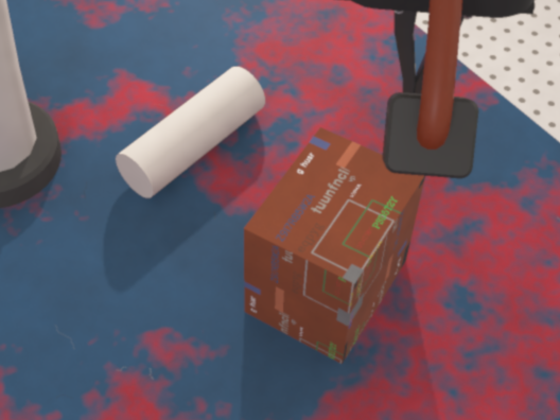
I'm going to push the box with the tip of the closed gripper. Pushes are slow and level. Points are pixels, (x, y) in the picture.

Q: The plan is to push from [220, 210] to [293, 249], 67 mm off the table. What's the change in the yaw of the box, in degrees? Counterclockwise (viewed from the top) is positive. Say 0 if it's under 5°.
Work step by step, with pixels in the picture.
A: In the picture, it goes mostly right.
The center of mass is at [331, 245]. Projected to the push's height, it's at [333, 224].
The push's line passes below the center of mass.
Pushing right, below the center of mass, turns it counterclockwise.
Answer: 24
